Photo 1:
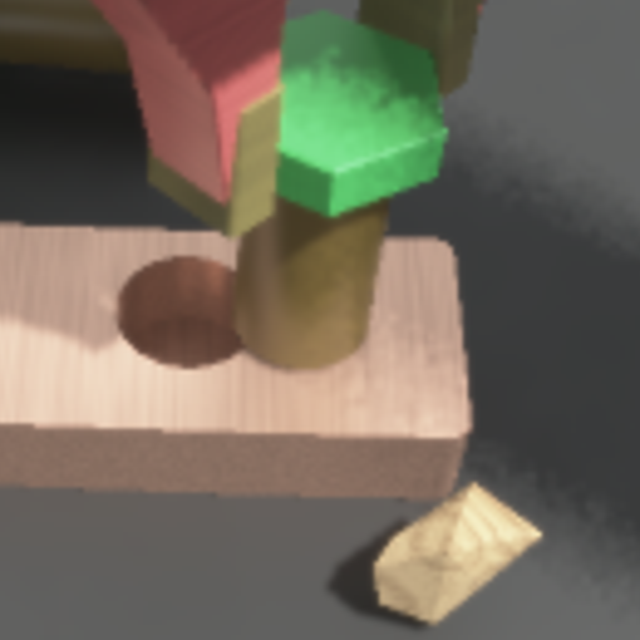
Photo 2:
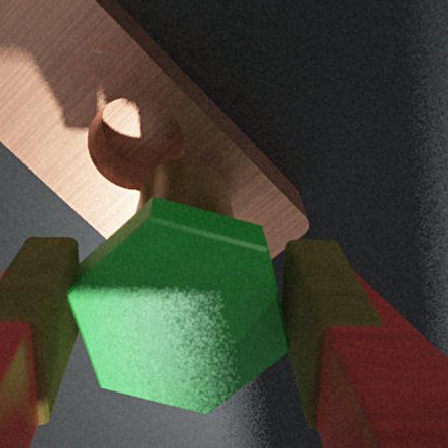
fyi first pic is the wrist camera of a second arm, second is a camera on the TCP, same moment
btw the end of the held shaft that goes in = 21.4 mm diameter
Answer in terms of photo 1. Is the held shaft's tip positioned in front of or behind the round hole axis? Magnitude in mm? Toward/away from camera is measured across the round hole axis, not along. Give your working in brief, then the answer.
Photo 1: tip at (301, 317), round hole at (187, 310)
Photo 2: tip at (184, 202), round hole at (135, 145)
Let g be the gap along the axis, d the offset away from photo 1's camera, and s the offset to the right in photo 1
s ≈ 17.7 mm
In photo 1 it looks -0.4 mm out along the axis: 0.63 g + 0.77 d - 0.04 s = -0.4
In photo 2 it looks 6.9 mm out along the axis: 0.36 g - 0.86 d + 0.36 s = 6.9
Solving: g = 0.8 mm, d = -0.3 mm
So: 0.3 mm in front
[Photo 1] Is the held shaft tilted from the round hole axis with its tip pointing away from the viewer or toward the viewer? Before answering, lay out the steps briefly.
If it were straight, the held shaft would be seen about 39° from end-on
It's seen about 43° from end-on
Its back end leans 43 - 39 = 4° away from the viewer, so its tip points toward the viewer
So: Toward
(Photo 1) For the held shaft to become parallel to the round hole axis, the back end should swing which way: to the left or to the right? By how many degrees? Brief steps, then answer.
Tip at (301, 317)
30 mm back along its center line: (318, 173)
If it were straight, that would be at (316, 183)
The difference has a component of 1.6 px to the right
At about 7.01 px/mm, that's 1.6 / 7.01 = 0.2 mm
Its back end leans asin(0.2 / 30) = 0° that way
So: 0°
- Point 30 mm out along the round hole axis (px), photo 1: (192, 177)
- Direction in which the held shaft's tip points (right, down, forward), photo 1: [-0.03, 0.72, 0.69]
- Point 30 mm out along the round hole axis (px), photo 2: (108, 200)
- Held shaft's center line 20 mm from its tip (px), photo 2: (183, 241)
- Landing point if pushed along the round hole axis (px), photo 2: (185, 200)
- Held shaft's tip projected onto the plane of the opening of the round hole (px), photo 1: (300, 320)
